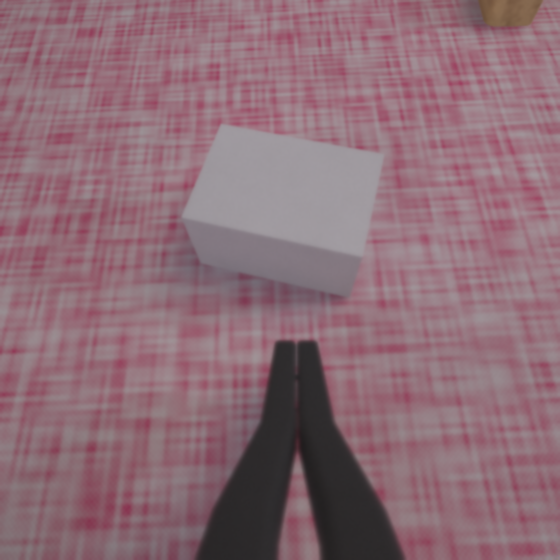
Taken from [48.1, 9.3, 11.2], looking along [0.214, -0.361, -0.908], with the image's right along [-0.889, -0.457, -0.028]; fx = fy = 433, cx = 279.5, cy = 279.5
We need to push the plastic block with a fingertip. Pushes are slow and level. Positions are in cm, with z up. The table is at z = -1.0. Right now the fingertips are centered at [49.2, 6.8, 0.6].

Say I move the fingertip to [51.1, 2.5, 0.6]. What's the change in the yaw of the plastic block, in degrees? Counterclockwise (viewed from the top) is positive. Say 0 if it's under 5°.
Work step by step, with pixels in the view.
The push goes from [296, 357] to [303, 203].
In the view, it goes mostly up.
The center of mass is at [286, 212]. Projected to the push's height, it's at [286, 207].
The push's line passes right of the center of mass.
Pushing up, right of the center of mass, turns it counterclockwise.
Answer: 25

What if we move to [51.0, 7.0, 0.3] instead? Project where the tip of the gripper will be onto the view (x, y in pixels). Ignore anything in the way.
[231, 337]
